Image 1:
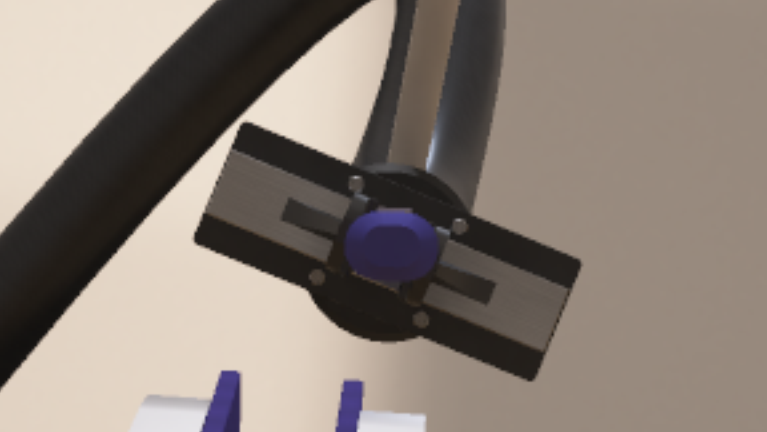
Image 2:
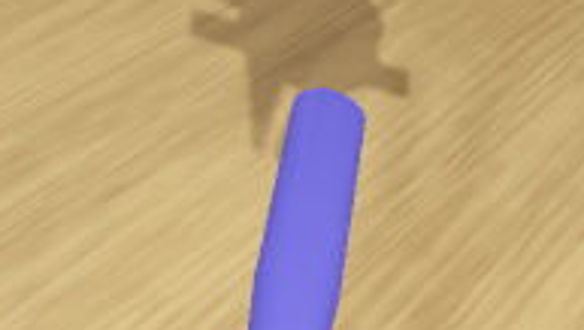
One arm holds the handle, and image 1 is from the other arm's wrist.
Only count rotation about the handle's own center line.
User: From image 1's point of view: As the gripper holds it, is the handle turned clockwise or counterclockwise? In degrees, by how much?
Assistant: counterclockwise, 20°
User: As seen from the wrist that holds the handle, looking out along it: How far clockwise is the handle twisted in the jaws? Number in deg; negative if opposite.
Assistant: 20
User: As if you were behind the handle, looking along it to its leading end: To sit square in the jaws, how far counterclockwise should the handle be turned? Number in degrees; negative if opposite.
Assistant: 20
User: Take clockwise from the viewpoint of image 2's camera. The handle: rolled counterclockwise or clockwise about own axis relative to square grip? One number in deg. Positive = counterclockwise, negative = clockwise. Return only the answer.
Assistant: -20
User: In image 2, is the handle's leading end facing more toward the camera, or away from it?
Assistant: away
